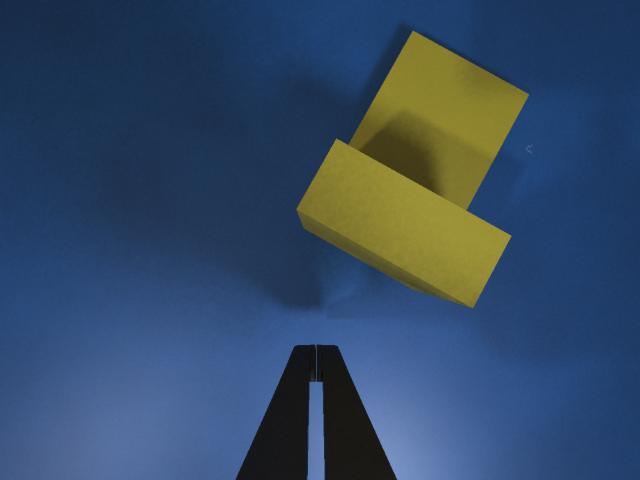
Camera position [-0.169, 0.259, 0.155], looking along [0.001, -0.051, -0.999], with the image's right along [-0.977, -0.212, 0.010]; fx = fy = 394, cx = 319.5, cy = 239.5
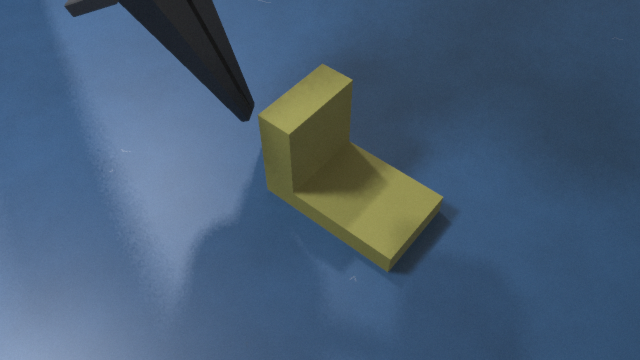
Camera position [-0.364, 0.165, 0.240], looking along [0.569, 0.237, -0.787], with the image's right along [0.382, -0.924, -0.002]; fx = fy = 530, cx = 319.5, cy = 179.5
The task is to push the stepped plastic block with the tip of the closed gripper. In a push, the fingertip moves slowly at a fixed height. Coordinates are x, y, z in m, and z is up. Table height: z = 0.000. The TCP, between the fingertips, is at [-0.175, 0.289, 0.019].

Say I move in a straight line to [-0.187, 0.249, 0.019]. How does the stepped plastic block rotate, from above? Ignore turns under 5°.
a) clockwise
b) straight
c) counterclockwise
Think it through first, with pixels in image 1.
The push goes from [316, 349] to [374, 241].
In image 1, it goes mostly up.
The center of mass is at [402, 190].
The push's line passes through the center of mass.
Pushing up, through the center of mass, slides it with almost no turn.
Answer: b

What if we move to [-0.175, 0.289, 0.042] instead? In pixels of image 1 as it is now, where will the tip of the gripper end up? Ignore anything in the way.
[314, 367]
